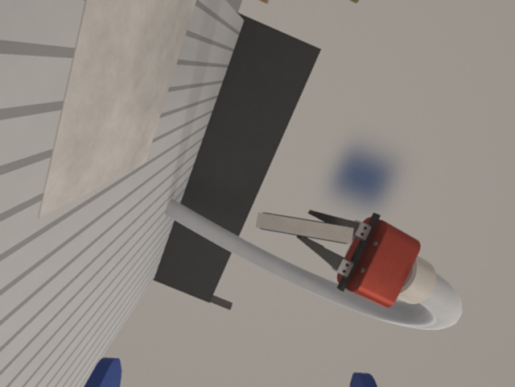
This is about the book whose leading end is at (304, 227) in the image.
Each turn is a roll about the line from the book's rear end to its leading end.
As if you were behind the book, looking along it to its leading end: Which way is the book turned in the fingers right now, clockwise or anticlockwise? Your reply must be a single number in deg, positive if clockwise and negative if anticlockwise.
+17
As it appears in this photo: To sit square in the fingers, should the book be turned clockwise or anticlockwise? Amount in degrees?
Clockwise, 17°
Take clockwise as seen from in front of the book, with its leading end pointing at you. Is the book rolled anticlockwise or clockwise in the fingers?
Anticlockwise
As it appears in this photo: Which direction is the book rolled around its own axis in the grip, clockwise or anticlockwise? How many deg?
Anticlockwise, 17°
